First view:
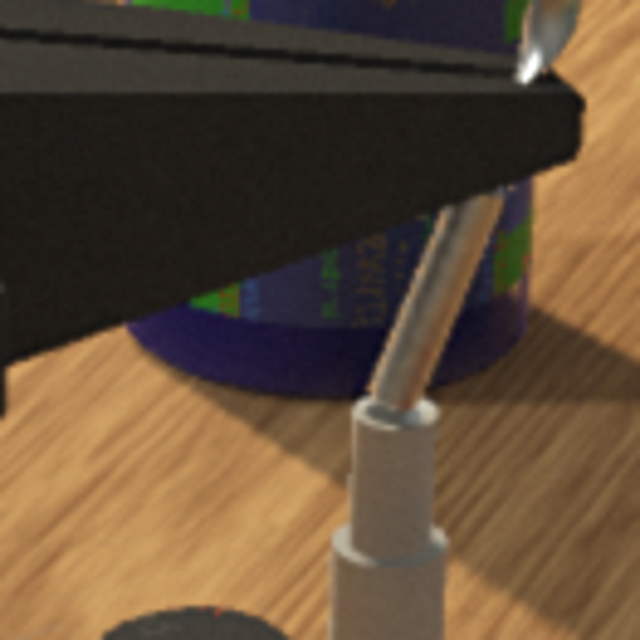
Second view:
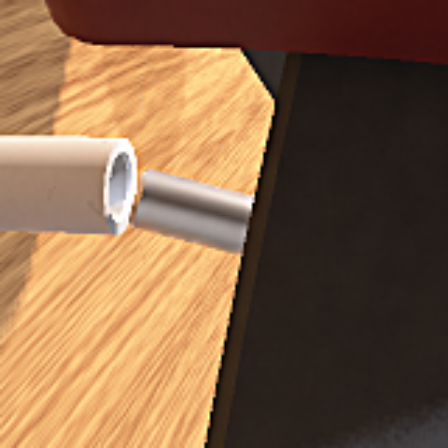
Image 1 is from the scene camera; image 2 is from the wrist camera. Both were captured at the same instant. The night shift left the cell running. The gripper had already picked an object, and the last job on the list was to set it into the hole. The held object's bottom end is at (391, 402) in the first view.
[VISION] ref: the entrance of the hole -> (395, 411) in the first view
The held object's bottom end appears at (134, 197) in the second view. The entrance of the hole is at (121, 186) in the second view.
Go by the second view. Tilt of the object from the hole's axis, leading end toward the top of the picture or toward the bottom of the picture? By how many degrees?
11° up
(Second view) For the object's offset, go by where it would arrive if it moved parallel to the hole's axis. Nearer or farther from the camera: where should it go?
farther
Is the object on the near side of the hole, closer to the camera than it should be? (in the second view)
Yes
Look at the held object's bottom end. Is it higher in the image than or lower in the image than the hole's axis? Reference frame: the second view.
Lower
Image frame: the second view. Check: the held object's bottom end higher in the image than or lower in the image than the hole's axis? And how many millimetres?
1.0 mm lower
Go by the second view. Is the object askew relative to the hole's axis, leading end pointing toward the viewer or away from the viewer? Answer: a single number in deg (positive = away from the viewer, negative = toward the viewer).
-17
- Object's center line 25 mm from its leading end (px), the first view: (468, 217)
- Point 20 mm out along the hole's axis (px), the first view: (401, 260)
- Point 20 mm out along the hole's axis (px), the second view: (311, 197)
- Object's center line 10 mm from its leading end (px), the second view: (229, 221)
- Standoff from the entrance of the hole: 2.3 mm
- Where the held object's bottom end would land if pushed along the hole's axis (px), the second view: (113, 196)
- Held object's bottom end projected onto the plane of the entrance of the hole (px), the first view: (390, 419)
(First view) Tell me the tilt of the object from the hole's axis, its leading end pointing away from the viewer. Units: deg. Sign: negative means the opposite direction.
-6
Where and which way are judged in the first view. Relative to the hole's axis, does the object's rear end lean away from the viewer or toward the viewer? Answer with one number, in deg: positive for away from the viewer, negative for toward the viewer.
6
